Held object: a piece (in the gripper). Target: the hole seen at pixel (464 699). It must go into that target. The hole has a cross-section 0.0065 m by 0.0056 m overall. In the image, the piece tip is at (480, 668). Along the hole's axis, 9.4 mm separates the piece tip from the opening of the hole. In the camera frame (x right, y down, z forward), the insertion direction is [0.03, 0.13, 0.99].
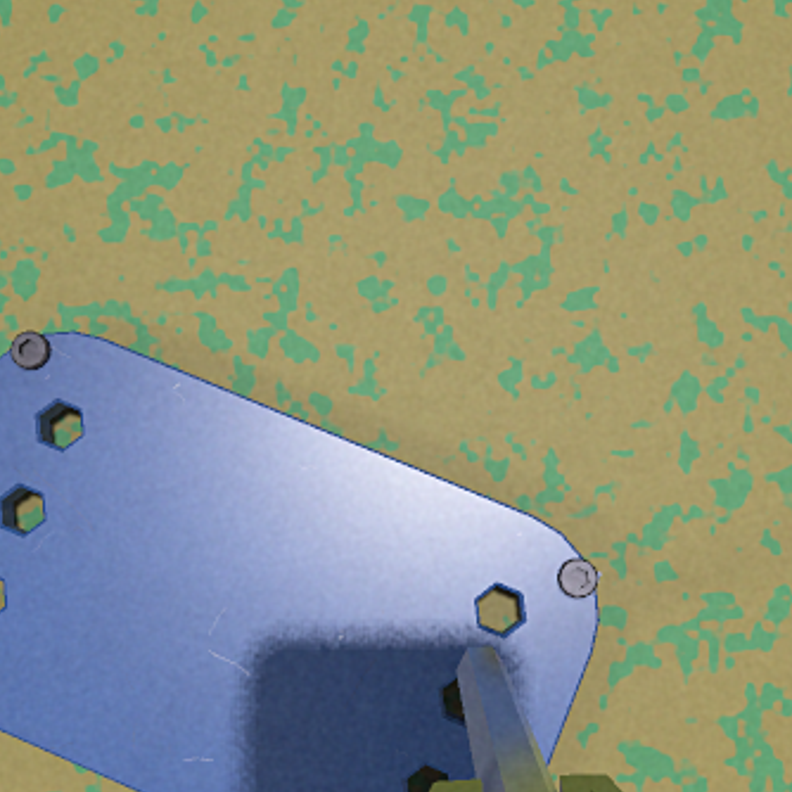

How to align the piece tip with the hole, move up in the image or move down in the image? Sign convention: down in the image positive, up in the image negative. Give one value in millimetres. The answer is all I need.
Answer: 5
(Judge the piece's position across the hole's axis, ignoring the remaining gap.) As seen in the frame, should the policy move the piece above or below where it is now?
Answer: Below
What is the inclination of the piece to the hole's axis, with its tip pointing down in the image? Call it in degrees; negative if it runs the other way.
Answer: -5
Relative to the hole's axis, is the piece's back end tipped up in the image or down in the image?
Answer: Down
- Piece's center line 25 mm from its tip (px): (494, 713)
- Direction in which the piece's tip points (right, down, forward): [0.01, 0.05, 1.00]
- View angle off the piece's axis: 11°
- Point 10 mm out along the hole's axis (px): (467, 710)
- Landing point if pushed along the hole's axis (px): (477, 660)
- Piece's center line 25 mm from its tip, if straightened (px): (491, 693)
